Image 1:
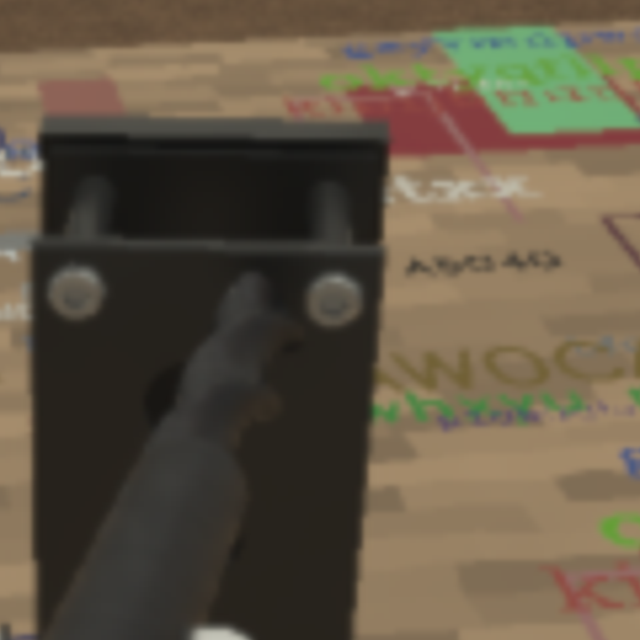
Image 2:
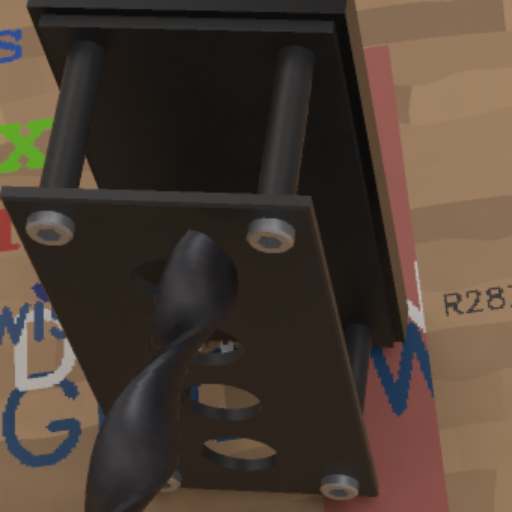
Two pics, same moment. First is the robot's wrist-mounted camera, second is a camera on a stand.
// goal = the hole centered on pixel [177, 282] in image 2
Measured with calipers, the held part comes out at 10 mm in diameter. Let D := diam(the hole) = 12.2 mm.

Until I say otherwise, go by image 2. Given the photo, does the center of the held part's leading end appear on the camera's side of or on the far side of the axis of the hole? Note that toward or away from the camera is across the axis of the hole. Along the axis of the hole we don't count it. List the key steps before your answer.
Image 2: leading end at (211, 255), hole at (177, 282)
Image 1: leading end at (266, 312), hole at (196, 407)
Let g be the gap along the axis, d the offset away from image 2's camera, and s the offset to the right in image 2
s ≈ 3.7 mm
In image 2 it looks -4.0 mm out along the axis: 0.88 g + 0.47 d = -4.0
In image 1 it looks -10.9 mm out along the axis: 0.48 g + 0.85 d + 0.19 s = -10.9
Solving: g = 3.9 mm, d = -15.9 mm
So: Camera's side

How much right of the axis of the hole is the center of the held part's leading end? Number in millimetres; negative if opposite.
3.7

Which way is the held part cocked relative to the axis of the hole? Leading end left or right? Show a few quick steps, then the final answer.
Leading end at (211, 255)
30 mm back along its center line: (138, 446)
If it were straight, that would be at (176, 475)
The difference has a component of 41.2 px left
At about 8.59 px/mm, that's 41.2 / 8.59 = 4.8 mm
Its tail end leans asin(4.8 / 30) = 9° that way, so its leading end points right
So: Right

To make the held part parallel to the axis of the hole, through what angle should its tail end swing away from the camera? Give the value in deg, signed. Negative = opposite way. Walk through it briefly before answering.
If it were straight, the held part would be seen about 61° from end-on
It's seen about 52° from end-on
Its tail end leans 61 - 52 = 9° towards the camera, so its leading end points away from the camera
So: 9
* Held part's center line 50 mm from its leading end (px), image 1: (204, 454)
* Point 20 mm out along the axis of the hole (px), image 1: (189, 497)
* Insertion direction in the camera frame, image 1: [0.11, -0.53, 0.84]
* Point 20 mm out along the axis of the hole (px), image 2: (154, 419)
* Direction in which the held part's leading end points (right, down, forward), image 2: [0.20, -0.71, 0.68]
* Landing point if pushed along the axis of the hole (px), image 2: (215, 229)
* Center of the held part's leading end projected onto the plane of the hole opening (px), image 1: (267, 297)

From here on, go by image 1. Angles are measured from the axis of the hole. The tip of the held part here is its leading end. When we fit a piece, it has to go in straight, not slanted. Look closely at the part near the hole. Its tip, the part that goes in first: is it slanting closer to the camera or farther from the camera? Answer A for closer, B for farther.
B

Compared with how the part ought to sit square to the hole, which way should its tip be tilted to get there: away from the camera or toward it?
Toward it
